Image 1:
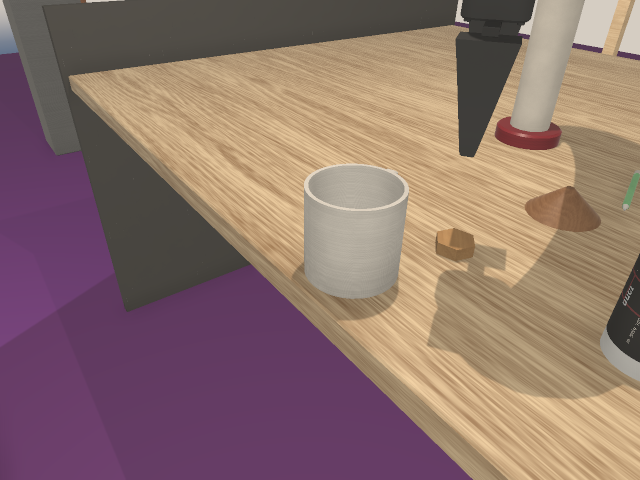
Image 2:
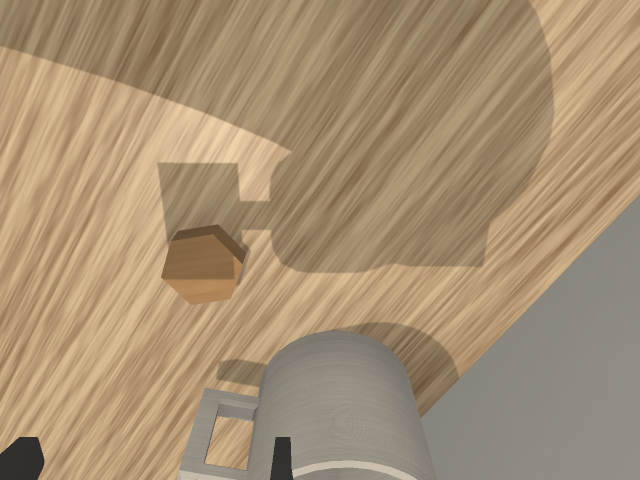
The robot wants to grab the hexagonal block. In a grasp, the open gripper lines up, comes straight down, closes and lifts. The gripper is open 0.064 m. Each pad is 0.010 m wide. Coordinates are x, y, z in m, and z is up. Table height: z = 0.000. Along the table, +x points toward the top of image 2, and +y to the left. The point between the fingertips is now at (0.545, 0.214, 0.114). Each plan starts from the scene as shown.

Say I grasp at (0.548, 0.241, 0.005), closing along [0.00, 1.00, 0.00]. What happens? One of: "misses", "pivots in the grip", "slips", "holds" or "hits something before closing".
hits something before closing

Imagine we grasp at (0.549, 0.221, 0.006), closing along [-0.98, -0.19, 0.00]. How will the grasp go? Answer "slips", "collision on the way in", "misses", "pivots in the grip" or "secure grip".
secure grip

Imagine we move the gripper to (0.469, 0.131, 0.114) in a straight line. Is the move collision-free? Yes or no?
Yes

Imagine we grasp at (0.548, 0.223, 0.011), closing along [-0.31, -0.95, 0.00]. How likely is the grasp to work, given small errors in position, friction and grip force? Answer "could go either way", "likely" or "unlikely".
could go either way

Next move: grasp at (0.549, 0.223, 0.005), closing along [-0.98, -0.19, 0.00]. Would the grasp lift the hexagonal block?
Yes.

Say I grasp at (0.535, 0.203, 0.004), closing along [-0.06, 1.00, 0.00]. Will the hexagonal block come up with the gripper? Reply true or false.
false
